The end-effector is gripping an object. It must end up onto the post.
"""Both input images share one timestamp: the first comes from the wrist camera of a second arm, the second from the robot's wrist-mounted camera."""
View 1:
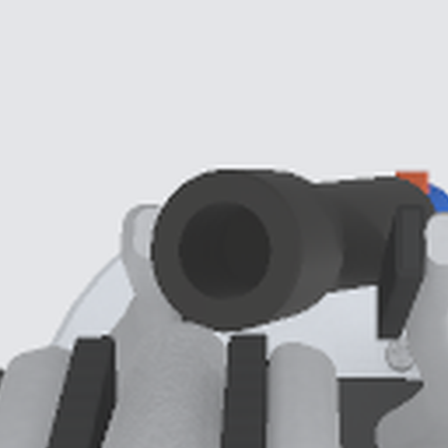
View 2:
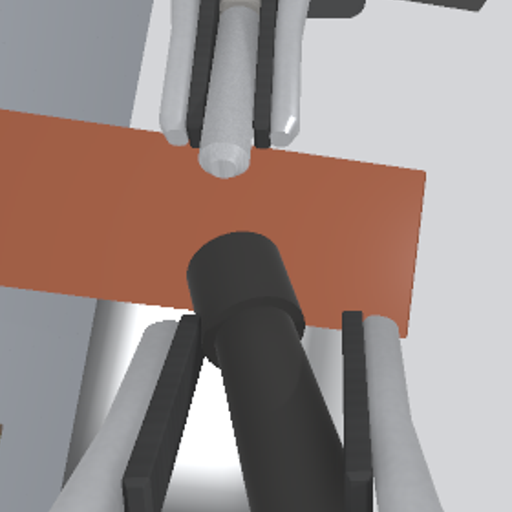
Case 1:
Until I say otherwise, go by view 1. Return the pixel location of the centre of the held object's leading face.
(224, 250)
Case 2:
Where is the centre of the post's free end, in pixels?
(183, 365)
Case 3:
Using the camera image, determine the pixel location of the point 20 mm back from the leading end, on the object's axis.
(304, 240)
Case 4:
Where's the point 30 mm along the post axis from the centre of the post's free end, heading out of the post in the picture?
(210, 248)
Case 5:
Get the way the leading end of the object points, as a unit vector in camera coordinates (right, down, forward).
[-0.27, -0.09, -0.96]
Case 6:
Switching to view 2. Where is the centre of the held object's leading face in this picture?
(233, 267)
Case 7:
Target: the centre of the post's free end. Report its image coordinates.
(223, 169)
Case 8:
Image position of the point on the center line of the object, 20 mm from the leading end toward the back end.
(273, 396)
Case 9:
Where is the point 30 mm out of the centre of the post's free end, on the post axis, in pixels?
(196, 387)
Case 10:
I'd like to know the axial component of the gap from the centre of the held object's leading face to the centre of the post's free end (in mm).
12 mm
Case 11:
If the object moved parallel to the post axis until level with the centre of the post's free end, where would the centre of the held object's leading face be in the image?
(241, 191)
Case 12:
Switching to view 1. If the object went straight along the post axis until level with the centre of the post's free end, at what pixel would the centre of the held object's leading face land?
(215, 298)
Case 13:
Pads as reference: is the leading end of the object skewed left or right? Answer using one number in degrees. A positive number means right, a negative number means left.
-17
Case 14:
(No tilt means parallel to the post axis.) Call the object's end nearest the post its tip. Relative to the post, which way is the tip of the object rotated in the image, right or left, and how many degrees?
Left, 19 degrees
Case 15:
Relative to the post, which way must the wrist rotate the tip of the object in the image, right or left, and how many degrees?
Right, 19 degrees
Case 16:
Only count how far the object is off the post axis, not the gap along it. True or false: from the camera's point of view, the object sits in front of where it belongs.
True
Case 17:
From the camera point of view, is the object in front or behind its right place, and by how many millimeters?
In front, 5 mm
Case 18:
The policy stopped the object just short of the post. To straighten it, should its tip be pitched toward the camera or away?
Its tip should be pitched away from the camera.
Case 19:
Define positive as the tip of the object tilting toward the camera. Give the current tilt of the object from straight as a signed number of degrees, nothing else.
8
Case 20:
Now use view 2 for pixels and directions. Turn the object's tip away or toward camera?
toward
